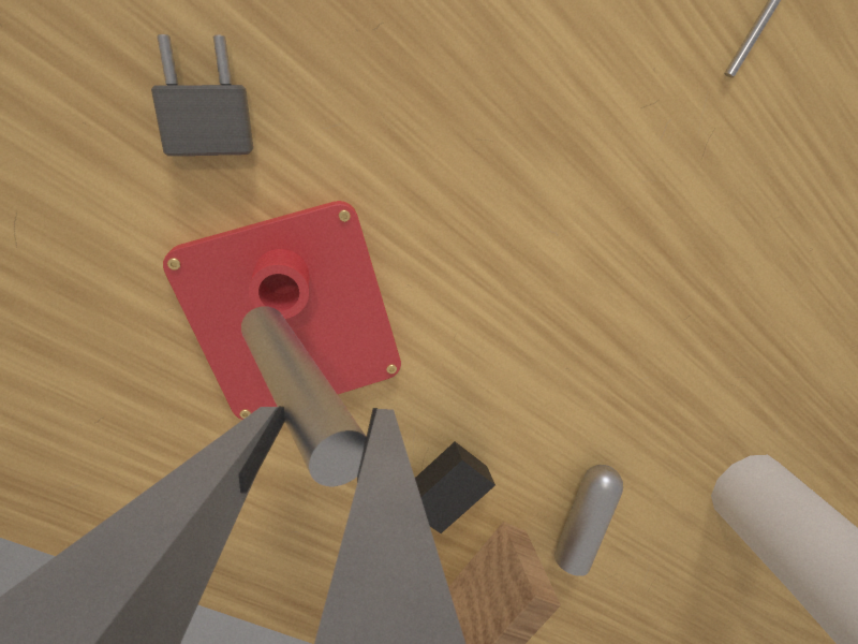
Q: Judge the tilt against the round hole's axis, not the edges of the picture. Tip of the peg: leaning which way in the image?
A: Left
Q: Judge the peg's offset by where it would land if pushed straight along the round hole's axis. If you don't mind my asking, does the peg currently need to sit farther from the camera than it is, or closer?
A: closer
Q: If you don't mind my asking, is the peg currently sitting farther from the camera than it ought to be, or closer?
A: farther
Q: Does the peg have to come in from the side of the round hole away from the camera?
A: Yes
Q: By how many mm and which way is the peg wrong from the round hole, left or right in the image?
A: 3.5 mm left
